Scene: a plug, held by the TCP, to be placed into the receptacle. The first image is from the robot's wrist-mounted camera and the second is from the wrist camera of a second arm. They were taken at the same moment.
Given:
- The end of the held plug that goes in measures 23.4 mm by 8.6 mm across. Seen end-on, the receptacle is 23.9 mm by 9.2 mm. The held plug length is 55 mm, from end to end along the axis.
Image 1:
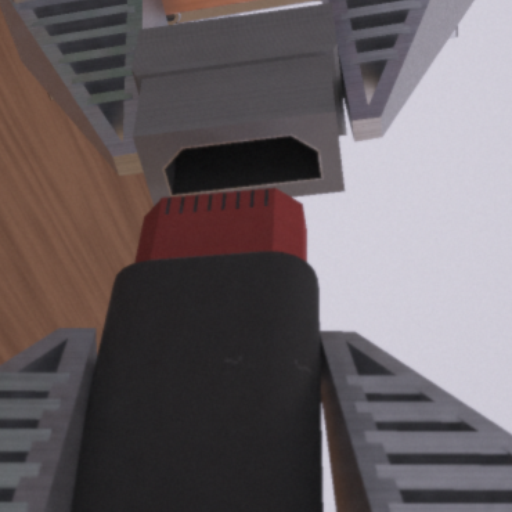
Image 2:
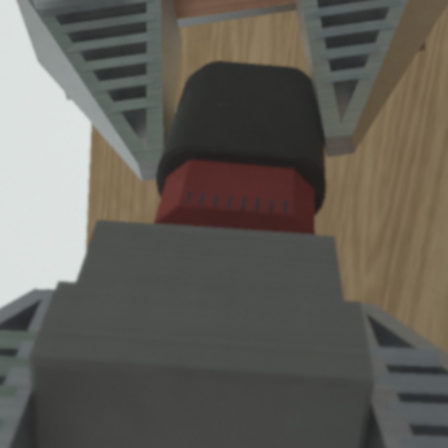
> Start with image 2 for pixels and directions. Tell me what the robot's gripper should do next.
Tilt the plug's back end 2.4° left, pivoting on its tip. Shift the plug 2.5 mm left. Then guide it straight in.
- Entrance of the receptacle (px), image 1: [241, 164]
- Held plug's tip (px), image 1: [223, 213]
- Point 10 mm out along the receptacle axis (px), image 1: [240, 209]
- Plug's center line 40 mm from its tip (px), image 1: [197, 460]
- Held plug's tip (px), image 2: [233, 235]
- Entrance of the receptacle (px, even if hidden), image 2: [212, 279]
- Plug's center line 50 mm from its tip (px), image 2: [252, 98]
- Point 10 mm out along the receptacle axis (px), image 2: [216, 239]
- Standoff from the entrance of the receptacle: 10.9 mm
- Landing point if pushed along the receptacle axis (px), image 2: [231, 279]
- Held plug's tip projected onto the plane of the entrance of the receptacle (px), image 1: [225, 165]
